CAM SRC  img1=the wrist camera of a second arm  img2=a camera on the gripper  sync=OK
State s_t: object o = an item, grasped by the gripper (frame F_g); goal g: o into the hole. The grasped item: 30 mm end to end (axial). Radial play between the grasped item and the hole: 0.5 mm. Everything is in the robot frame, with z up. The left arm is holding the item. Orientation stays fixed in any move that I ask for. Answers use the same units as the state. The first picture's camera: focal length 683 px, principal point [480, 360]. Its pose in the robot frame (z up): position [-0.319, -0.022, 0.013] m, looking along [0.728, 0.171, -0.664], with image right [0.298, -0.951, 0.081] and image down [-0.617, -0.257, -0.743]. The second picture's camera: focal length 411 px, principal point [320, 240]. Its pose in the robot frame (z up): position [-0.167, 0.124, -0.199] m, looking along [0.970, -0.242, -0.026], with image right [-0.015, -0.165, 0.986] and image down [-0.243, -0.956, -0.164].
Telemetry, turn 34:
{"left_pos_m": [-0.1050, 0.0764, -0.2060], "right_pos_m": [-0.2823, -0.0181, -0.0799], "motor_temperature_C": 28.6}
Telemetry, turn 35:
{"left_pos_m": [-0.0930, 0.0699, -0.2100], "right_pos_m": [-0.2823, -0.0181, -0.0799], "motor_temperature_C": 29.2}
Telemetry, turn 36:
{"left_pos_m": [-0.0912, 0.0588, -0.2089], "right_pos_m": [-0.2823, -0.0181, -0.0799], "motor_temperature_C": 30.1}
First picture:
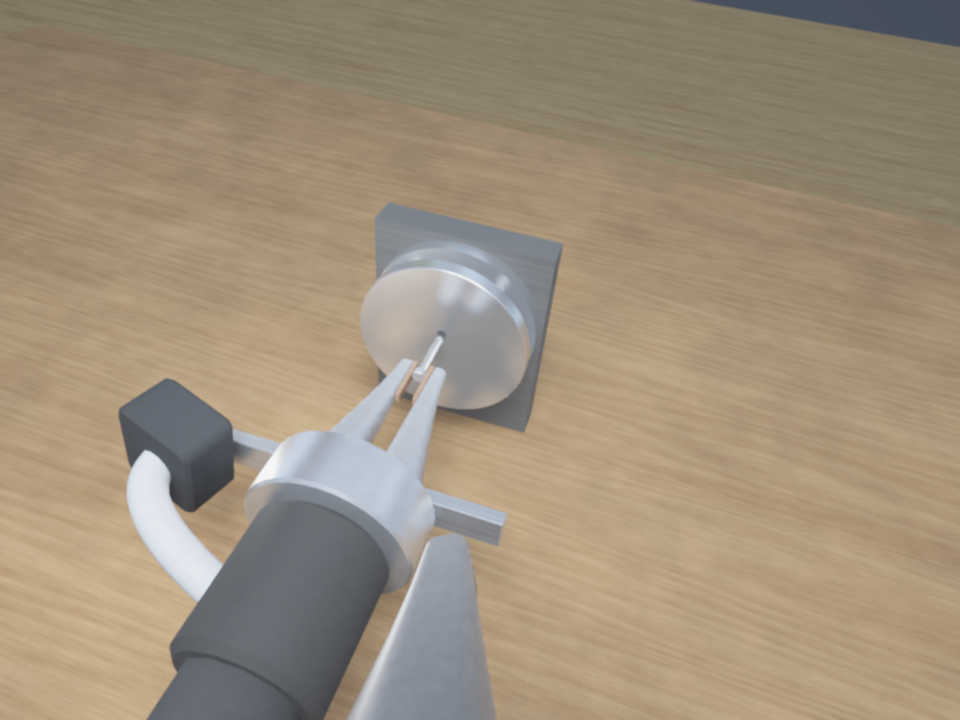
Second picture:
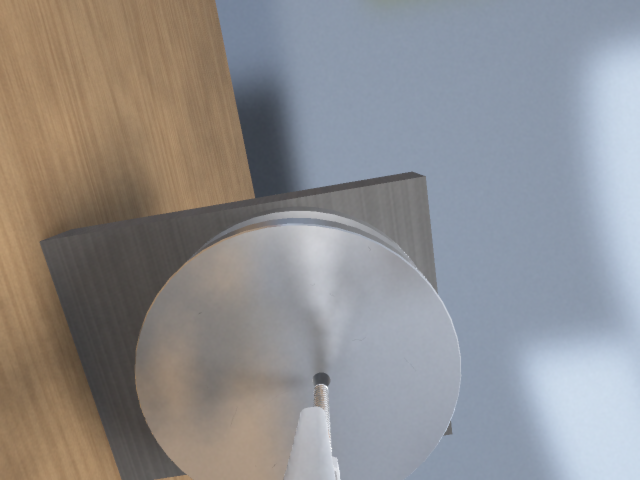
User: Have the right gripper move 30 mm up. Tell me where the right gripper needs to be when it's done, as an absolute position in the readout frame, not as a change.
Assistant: [-0.2823, -0.0181, -0.0499]
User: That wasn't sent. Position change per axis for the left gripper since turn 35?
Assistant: [0.0018, -0.0111, 0.0011]
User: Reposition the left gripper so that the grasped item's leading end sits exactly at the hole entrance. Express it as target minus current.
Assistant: [0.0038, 0.0003, 0.0002]
